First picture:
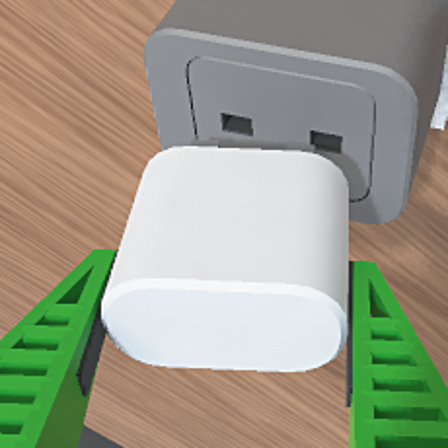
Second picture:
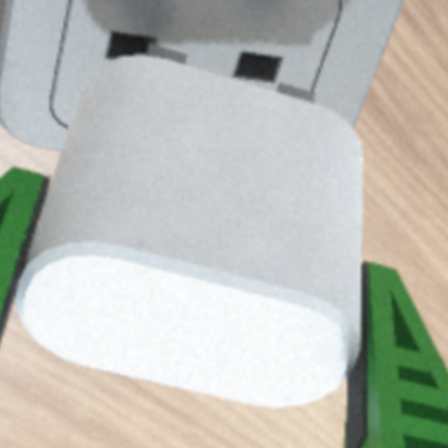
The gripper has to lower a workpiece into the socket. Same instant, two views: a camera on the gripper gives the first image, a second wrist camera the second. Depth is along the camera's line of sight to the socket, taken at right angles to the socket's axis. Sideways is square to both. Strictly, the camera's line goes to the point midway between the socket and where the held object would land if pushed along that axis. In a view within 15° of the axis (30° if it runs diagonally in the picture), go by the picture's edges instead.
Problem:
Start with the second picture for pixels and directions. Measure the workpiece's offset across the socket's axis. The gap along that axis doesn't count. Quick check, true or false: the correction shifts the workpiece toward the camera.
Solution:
True
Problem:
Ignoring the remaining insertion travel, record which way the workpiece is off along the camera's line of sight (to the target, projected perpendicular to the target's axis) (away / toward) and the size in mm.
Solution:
Away, 1.5 mm
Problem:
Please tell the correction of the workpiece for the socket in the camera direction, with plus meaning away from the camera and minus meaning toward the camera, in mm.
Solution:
-1.5 mm
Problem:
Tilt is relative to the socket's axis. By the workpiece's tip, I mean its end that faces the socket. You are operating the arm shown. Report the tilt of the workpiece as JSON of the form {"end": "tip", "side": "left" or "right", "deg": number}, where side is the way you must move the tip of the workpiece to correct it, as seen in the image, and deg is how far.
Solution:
{"end": "tip", "side": "left", "deg": 15}
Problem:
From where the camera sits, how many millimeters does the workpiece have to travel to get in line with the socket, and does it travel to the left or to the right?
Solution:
4.8 mm, to the left
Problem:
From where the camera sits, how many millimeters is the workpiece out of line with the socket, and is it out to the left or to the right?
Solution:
4.8 mm, to the right
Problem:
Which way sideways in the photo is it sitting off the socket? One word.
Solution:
right
